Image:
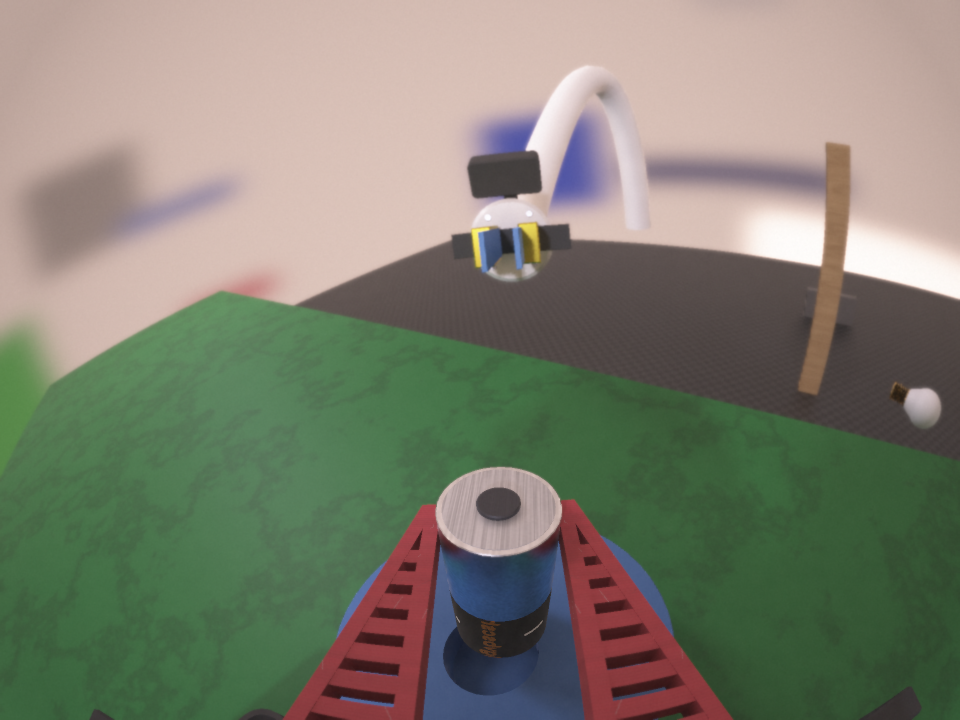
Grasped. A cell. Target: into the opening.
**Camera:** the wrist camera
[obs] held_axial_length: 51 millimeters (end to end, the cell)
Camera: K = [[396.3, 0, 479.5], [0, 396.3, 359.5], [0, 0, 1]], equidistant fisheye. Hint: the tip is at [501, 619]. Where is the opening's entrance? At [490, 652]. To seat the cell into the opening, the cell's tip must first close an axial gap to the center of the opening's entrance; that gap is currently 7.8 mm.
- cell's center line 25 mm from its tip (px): [500, 574]
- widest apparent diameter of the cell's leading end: 89 px
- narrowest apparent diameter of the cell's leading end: 73 px
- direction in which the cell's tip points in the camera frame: [0.05, 0.91, 0.41]
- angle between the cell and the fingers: 90 deg
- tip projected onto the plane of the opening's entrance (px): [504, 629]
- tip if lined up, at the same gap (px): [486, 643]

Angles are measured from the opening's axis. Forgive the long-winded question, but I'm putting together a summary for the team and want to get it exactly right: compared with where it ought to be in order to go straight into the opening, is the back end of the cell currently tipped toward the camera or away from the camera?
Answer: Away

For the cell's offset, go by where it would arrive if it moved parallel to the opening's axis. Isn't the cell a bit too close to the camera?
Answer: No

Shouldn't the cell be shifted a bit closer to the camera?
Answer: Yes

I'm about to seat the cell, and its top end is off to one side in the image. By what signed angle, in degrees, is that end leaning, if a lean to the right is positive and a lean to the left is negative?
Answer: 7°

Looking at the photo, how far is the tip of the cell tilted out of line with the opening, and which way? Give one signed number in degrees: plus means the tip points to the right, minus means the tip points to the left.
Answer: -7°
